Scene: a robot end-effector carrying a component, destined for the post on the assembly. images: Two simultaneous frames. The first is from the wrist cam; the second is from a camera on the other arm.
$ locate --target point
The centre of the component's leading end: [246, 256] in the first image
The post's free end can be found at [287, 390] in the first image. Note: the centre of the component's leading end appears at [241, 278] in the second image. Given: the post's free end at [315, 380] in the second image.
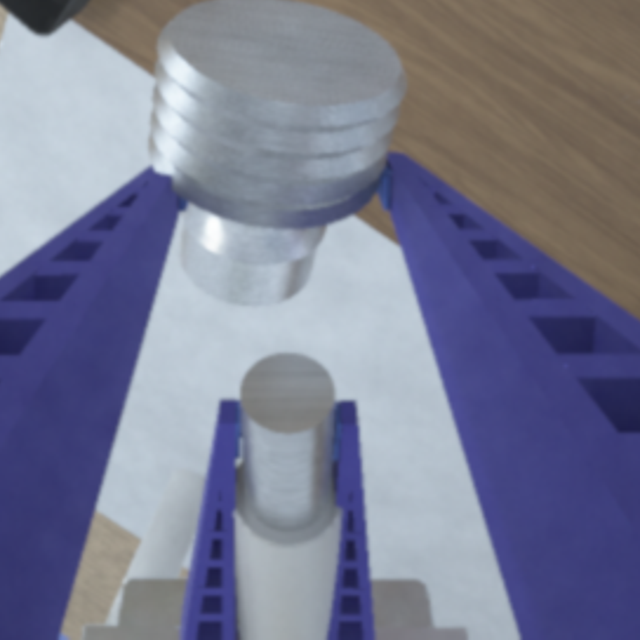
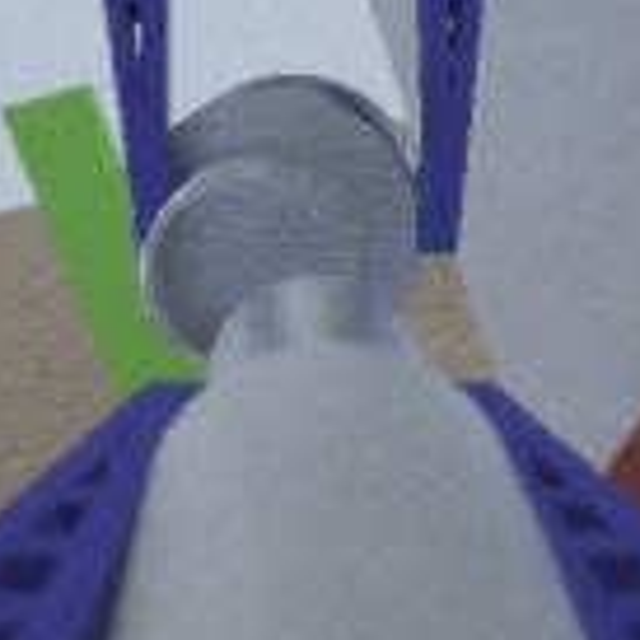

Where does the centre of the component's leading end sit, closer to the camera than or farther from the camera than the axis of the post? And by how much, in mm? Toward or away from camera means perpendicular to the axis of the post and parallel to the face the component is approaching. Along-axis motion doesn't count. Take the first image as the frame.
Closer, 1 mm
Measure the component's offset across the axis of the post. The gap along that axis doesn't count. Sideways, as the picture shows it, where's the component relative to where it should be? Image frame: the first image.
Too far left
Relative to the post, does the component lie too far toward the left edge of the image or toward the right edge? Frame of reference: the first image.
It lies too far toward the left edge.
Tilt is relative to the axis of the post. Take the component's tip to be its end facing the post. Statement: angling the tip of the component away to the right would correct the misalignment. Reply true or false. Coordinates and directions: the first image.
true
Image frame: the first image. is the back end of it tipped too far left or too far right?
right
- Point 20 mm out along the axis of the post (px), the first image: [287, 332]
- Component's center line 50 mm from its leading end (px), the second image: [295, 207]
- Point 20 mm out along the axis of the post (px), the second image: [310, 331]
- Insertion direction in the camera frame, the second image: [0.03, 0.19, -0.98]
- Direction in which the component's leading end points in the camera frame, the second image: [-0.14, 0.20, -0.97]
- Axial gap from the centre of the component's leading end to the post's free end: 44 mm
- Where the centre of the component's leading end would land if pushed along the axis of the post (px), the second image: [233, 372]
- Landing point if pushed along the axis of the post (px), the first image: [251, 394]
